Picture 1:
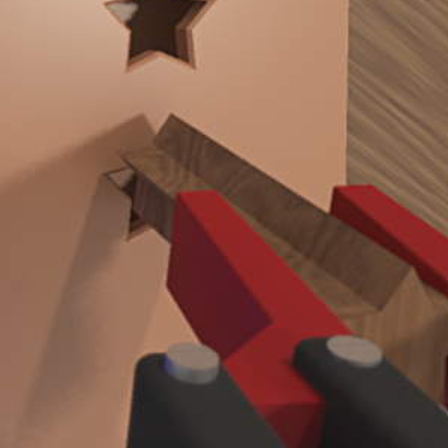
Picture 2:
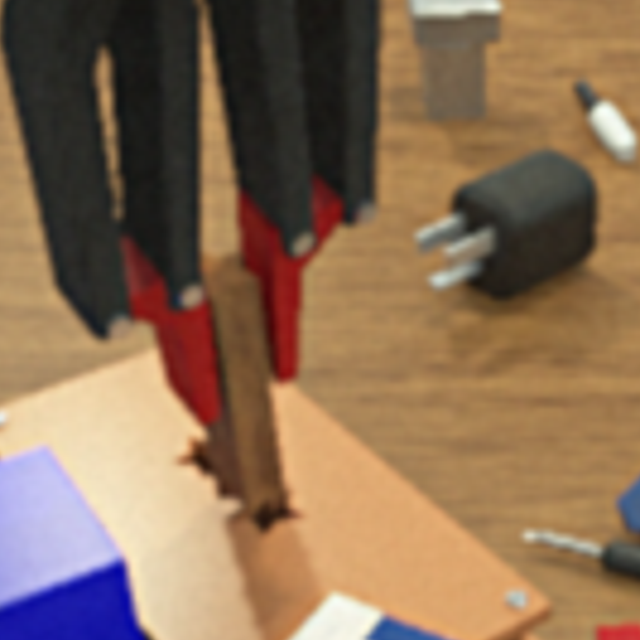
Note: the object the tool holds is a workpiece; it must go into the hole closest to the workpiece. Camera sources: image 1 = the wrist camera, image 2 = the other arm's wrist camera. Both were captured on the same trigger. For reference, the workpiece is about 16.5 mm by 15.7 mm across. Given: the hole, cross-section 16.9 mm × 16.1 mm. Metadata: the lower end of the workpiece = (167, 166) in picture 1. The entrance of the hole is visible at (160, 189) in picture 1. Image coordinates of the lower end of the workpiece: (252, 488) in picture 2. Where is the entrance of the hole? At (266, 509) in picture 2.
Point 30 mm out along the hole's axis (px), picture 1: (266, 224)
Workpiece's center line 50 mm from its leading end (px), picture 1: (329, 289)
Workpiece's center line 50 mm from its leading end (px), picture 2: (225, 328)
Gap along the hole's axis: 4 mm
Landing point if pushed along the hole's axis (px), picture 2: (254, 501)
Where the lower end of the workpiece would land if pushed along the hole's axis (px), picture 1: (156, 162)
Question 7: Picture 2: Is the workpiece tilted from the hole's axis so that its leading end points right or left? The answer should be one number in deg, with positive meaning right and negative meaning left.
1.6
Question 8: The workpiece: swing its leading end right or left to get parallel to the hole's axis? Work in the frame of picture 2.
Left
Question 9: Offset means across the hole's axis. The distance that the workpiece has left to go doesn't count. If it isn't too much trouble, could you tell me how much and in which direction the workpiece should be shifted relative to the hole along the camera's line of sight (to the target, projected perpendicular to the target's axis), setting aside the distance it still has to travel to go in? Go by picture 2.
3 mm toward the camera
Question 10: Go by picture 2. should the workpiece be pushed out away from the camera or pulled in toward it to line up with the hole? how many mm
pulled in toward the camera, 3 mm
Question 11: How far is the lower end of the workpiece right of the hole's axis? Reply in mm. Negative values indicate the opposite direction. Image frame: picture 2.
-3
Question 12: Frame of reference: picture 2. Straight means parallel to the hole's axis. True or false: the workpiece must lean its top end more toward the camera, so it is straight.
False
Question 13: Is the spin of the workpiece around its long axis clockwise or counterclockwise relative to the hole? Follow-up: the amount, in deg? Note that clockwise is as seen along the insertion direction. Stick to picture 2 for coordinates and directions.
0.0°
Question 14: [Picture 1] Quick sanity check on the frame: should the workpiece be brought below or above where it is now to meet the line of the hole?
Below
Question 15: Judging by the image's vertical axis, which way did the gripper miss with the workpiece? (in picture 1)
Up
